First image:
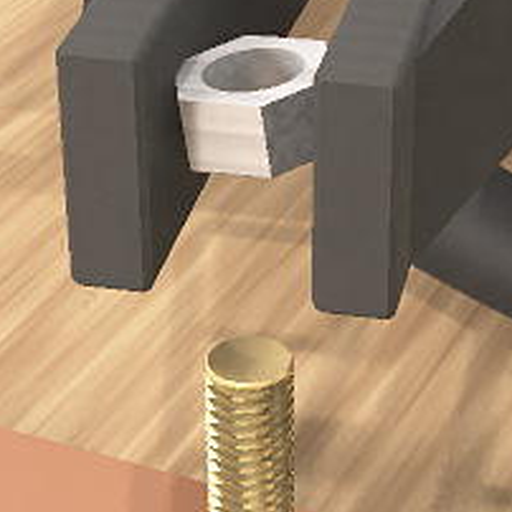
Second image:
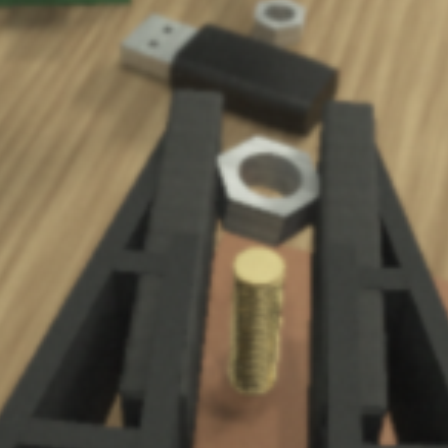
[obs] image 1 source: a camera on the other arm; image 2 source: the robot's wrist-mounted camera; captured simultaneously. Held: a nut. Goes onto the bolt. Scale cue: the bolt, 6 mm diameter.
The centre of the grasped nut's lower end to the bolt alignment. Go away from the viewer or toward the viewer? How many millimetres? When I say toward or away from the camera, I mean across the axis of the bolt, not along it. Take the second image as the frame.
Away, 4.5 mm
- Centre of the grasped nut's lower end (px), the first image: (264, 142)
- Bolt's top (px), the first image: (249, 359)
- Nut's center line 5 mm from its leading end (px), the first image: (253, 71)
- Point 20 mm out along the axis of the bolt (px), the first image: (244, 84)
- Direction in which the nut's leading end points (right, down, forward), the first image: [0.09, 0.87, 0.49]
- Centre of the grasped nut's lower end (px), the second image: (261, 209)
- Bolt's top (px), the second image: (259, 265)
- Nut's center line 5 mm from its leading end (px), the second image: (270, 175)
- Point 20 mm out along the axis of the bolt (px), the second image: (267, 135)
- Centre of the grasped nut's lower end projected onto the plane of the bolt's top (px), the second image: (255, 295)
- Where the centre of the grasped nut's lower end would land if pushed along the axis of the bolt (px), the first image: (266, 322)
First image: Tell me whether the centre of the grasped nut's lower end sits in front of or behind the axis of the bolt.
Behind
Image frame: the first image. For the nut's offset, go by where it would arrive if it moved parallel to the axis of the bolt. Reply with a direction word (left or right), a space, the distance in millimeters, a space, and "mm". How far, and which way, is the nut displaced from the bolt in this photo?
right 1.2 mm
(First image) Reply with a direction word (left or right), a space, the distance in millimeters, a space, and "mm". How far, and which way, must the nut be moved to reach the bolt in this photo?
left 1.2 mm
